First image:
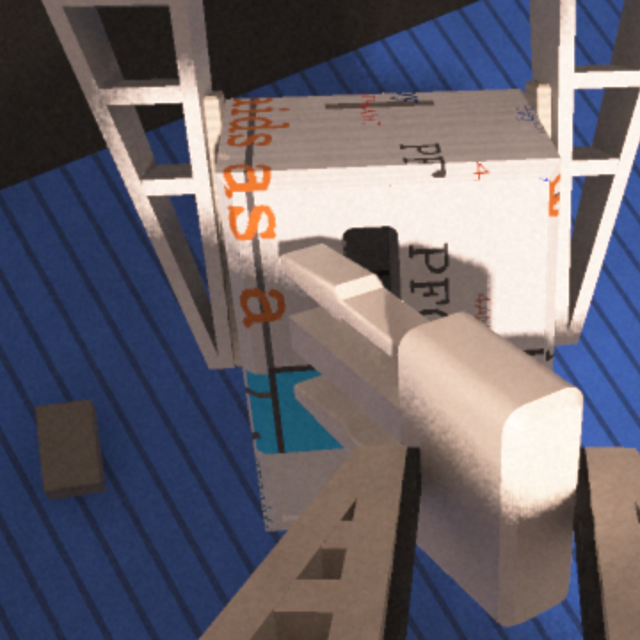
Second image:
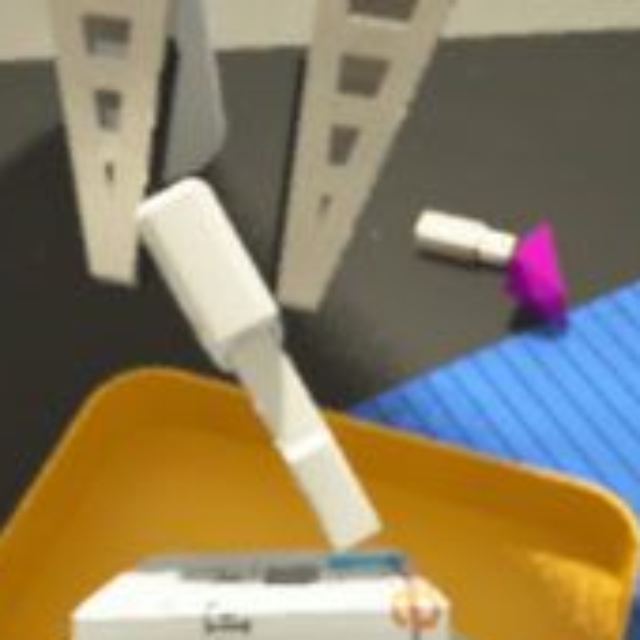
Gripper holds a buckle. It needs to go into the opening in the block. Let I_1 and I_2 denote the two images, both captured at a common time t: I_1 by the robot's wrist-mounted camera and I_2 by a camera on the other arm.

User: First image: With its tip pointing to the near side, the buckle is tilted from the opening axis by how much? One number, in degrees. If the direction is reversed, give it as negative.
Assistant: 2

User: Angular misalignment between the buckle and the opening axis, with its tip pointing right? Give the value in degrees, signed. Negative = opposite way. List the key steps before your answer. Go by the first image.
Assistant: Tip at x=309, y=323
30 mm back along its center line: x=481, y=466
If it were straight, that would be at x=315, y=498
The difference has a component of 169.9 px right
At about 12.06 px/mm, that's 169.9 / 12.06 = 14.1 mm
Its rear end leans asin(14.1 / 30) = 28° that way, so its tip points left
Final answer: -28

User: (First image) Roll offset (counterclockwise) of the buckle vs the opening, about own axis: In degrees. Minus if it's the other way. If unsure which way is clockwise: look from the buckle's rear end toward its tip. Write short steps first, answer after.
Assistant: Across its tip, its midline runs from x=288, y=330 to x=330, y=317
Matched to the opening, that would run from x=288, y=330 to x=330, y=316
So it's rolled about 0°
Final answer: 0

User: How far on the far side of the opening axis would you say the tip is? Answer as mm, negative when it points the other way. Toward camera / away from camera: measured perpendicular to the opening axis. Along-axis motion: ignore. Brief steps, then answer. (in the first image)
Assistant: The first image: tip at x=309, y=323, opening at x=375, y=311
The second image: tip at x=356, y=535, opening at x=292, y=575
Let g be the gap along the axis, d the offset away from the first image's camera, and s the offset to the right in the first image
s ≈ -6.9 mm
In the first image it looks 0.4 mm out along the axis: 0.46 g + 0.88 d + 0.05 s = 0.4
In the second image it looks 4.0 mm out along the axis: 0.99 g + 0.12 d = 4.0
Solving: g = 4.2 mm, d = -1.4 mm
Final answer: -1.4

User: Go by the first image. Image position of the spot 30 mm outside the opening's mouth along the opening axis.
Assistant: x=397, y=474

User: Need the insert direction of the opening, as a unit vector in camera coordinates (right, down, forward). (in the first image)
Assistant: [-0.16, -0.56, 0.81]

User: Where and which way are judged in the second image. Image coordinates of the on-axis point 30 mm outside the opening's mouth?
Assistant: x=286, y=296

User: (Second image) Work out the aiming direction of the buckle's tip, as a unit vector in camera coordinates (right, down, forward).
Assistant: [0.49, 0.87, 0.00]

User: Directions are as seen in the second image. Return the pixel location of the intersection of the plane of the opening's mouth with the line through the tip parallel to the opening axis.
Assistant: x=357, y=574

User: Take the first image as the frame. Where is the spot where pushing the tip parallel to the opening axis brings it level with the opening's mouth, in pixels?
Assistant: x=308, y=304
